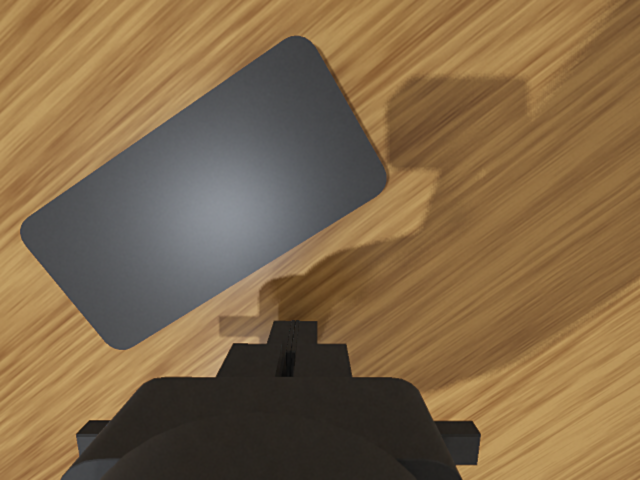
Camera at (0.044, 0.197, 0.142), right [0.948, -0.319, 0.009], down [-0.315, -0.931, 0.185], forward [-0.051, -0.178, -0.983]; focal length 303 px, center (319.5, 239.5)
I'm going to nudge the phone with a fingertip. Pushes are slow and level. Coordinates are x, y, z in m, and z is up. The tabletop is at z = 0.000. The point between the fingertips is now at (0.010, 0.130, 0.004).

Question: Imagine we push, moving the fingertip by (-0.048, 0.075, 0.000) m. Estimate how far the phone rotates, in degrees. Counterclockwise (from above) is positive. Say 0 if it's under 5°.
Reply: -36

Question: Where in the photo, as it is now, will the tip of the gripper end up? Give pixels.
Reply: (141, 224)
